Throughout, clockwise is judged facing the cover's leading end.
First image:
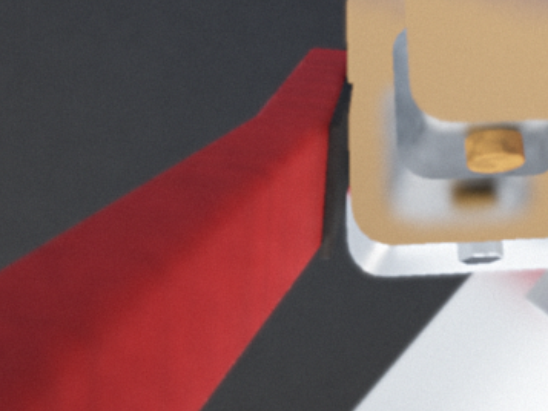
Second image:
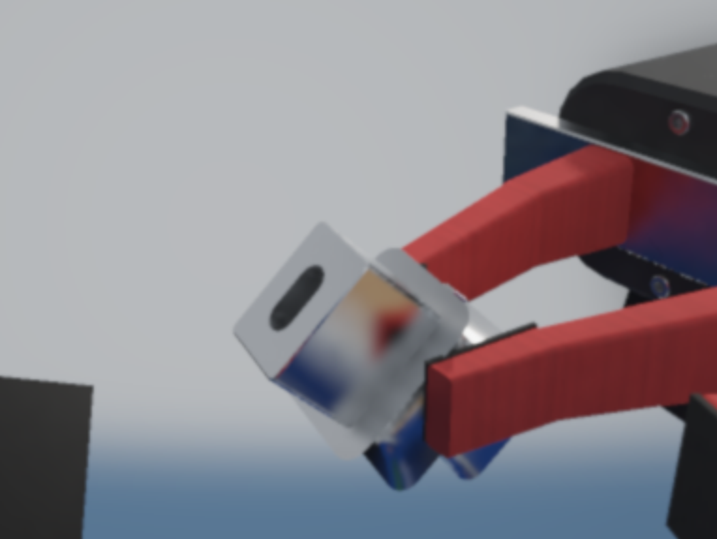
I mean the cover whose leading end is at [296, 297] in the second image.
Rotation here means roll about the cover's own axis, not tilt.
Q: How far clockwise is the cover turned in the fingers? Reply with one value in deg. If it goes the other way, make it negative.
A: 8
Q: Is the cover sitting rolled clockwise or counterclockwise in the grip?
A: clockwise
